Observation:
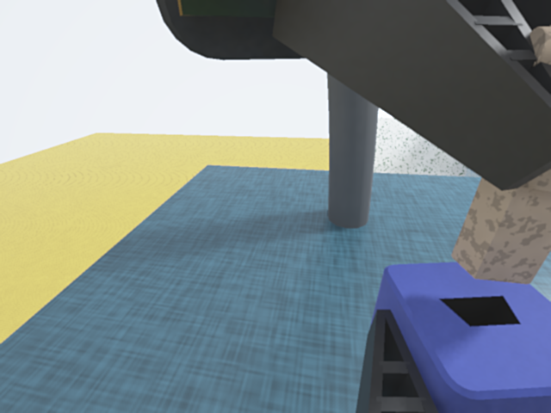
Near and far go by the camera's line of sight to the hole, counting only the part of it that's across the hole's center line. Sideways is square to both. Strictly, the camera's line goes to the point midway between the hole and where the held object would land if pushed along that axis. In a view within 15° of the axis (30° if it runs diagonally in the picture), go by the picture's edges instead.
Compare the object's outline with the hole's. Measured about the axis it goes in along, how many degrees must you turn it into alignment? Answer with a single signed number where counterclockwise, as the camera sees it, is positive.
+13 degrees
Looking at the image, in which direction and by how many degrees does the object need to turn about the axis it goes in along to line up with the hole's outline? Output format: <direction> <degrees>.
counterclockwise 13
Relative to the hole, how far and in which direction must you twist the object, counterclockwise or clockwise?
Twist it 13° counterclockwise.
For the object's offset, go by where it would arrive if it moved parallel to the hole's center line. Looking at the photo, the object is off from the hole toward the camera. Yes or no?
No
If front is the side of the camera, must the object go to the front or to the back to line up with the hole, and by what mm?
To the front, 4.8 mm.
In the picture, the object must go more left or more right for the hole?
More right
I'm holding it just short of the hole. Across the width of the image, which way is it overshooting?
To the left.
